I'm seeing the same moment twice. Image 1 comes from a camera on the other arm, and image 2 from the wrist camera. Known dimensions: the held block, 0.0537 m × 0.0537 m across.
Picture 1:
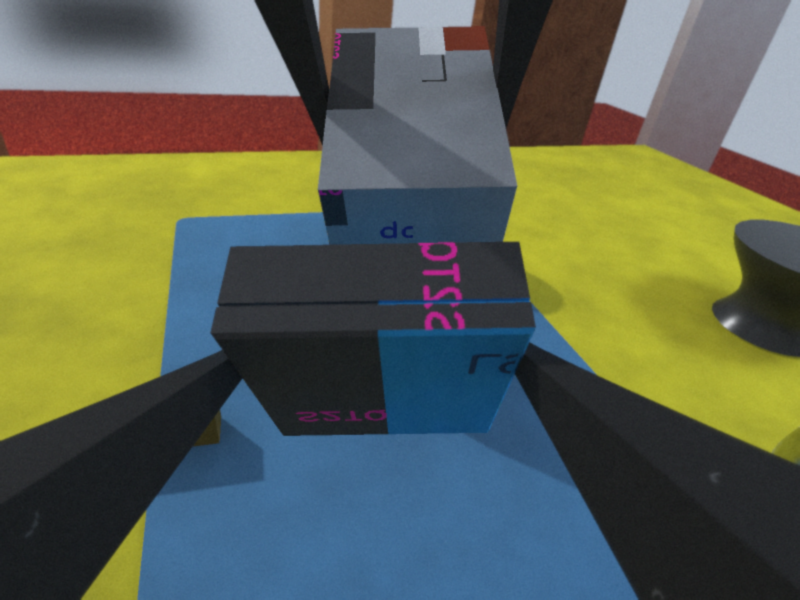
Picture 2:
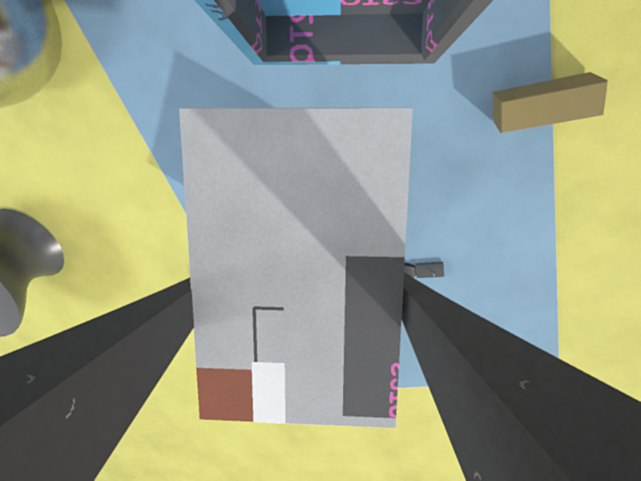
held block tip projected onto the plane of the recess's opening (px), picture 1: (418, 314)
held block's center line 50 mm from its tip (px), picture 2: (305, 281)
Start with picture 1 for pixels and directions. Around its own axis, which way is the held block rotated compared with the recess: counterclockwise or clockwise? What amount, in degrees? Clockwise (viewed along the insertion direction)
0°
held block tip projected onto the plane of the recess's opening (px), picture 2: (305, 34)
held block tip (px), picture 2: (305, 120)
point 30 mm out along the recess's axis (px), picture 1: (382, 239)
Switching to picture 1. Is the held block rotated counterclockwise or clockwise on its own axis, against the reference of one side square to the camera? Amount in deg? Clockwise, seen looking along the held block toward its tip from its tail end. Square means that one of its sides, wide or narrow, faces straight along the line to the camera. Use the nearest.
counterclockwise, 2°
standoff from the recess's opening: 24 mm
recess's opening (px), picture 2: (342, 35)
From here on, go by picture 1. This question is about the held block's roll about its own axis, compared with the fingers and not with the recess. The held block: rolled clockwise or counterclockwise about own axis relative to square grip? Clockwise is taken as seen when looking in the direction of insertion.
counterclockwise
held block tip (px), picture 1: (415, 251)
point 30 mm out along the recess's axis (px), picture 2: (341, 143)
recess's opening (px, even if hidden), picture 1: (381, 318)
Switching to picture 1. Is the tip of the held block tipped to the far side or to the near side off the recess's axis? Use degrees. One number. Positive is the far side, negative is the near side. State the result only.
0
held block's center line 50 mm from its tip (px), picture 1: (411, 146)
